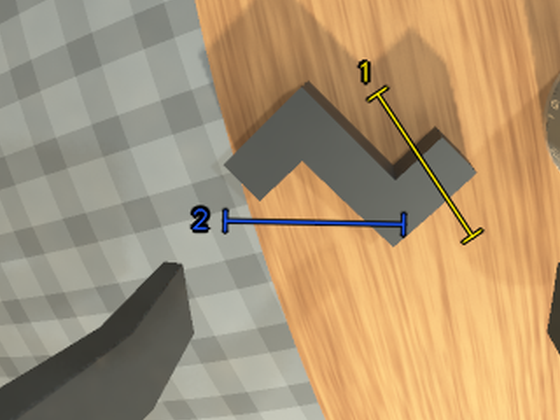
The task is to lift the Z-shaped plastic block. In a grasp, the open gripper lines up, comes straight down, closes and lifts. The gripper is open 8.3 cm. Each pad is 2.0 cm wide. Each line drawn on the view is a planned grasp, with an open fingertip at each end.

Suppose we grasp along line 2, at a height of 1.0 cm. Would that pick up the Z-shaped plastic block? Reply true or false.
false
